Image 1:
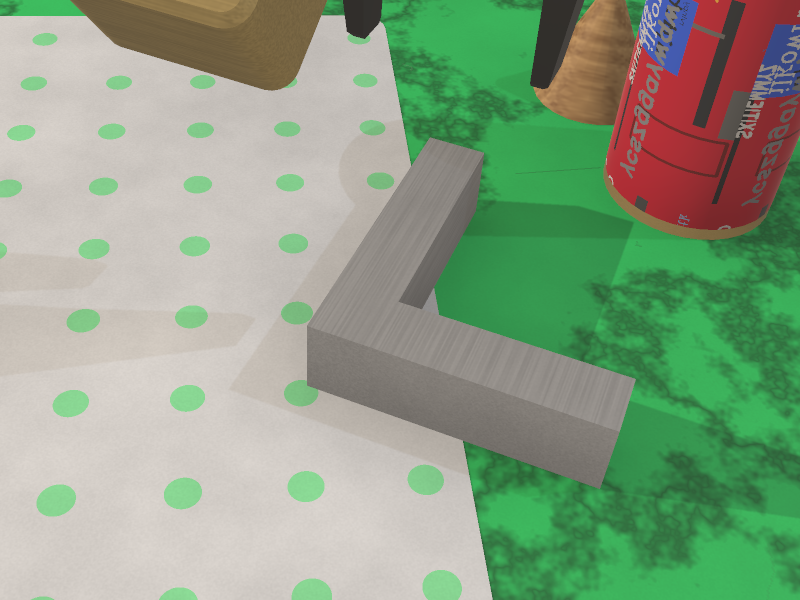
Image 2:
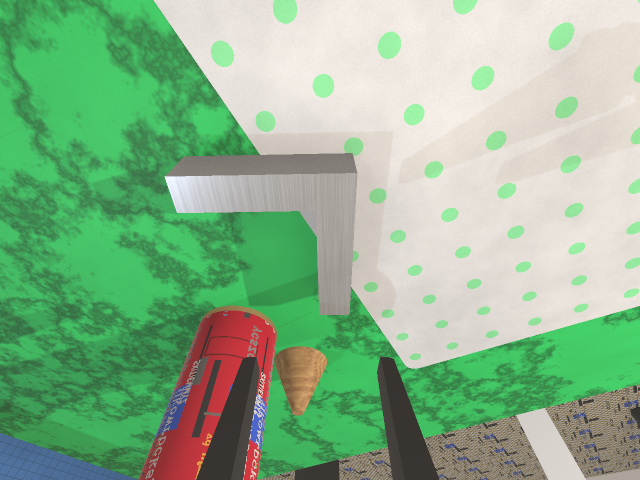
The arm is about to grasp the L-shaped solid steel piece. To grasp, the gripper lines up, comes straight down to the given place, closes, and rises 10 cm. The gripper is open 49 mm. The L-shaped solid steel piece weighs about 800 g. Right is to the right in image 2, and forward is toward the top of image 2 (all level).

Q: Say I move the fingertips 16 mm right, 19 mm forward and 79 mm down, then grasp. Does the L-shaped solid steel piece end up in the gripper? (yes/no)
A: yes

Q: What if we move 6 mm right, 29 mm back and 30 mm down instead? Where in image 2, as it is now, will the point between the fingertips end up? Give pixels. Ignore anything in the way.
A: [329, 343]

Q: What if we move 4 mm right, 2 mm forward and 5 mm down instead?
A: [326, 350]

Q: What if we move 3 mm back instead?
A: [318, 368]

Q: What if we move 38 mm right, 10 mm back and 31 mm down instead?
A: [393, 320]
